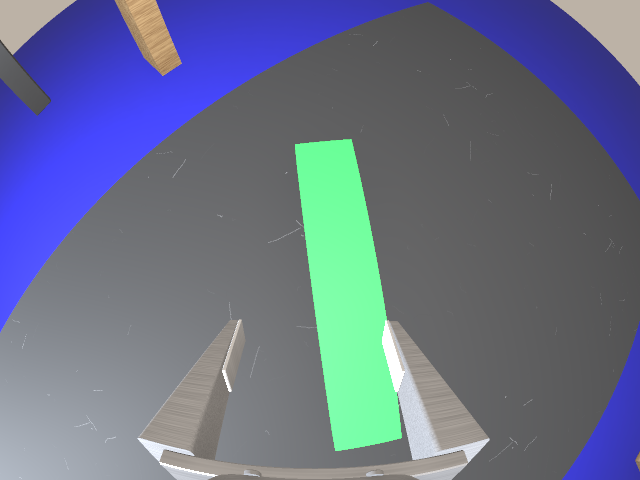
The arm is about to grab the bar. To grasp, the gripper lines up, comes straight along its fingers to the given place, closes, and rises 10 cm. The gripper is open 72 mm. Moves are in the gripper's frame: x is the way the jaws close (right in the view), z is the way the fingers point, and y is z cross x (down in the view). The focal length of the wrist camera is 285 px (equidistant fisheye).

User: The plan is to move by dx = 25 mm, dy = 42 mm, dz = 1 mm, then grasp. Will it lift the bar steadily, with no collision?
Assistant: Yes

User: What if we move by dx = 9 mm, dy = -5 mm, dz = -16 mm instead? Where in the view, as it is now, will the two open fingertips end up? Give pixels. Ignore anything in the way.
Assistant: (254, 345) and (409, 343)

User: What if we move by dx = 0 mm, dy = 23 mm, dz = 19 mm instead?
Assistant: (254, 337) and (372, 338)

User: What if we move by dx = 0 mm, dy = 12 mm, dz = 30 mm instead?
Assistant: (255, 312) and (371, 313)
